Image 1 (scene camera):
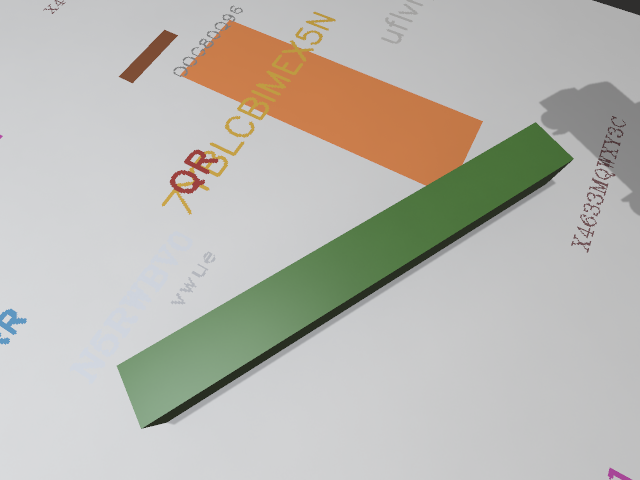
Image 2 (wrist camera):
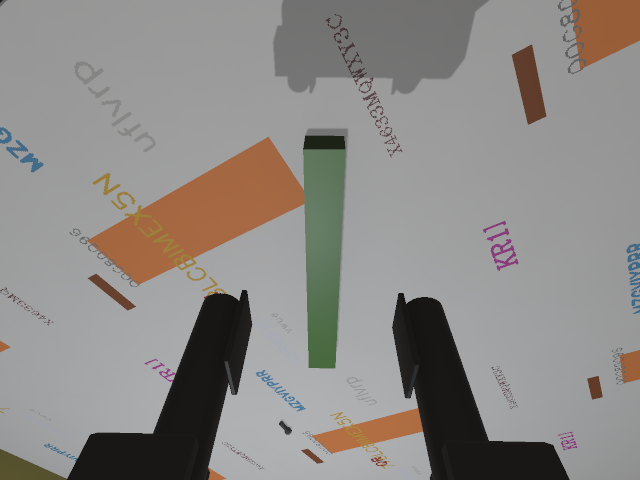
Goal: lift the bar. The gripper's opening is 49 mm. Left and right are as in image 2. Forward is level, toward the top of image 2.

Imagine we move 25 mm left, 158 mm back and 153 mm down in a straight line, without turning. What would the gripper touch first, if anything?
The bar
